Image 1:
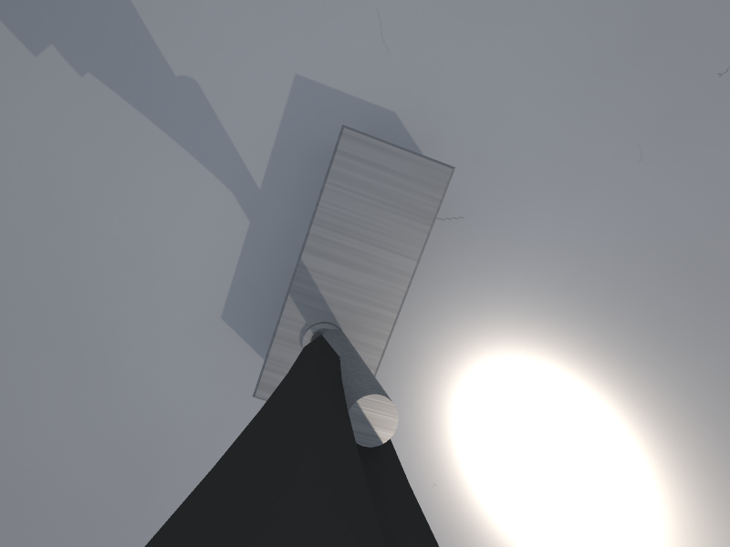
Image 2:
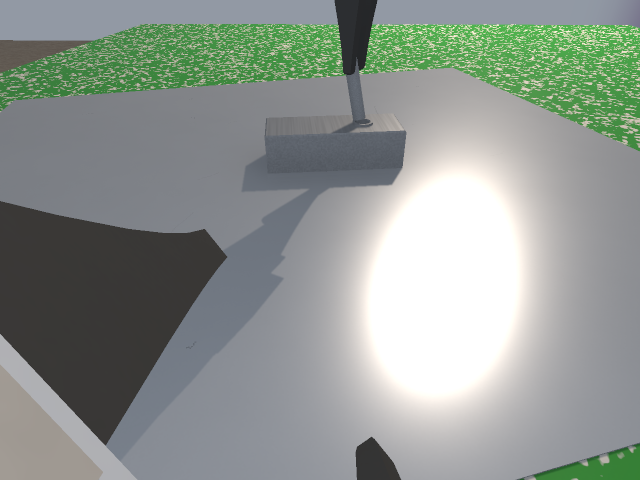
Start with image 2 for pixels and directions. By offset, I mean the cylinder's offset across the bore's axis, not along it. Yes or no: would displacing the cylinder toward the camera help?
Yes

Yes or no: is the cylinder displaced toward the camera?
No

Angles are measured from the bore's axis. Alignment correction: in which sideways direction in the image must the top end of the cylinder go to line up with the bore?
Right

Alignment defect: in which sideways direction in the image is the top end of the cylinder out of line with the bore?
Left

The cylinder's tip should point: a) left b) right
a

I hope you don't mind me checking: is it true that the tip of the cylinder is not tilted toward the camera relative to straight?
No

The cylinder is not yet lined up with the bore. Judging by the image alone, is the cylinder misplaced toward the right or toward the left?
Toward the left
